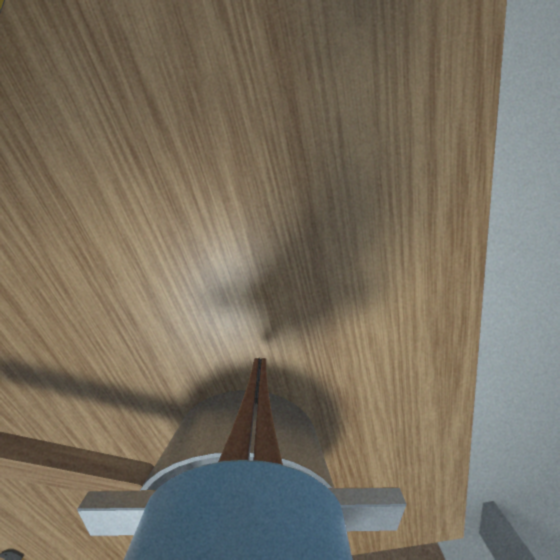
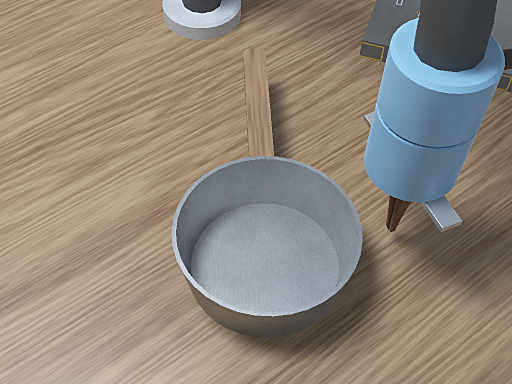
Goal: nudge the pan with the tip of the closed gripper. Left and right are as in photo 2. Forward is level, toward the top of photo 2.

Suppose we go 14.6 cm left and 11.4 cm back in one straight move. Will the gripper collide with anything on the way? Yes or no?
Yes
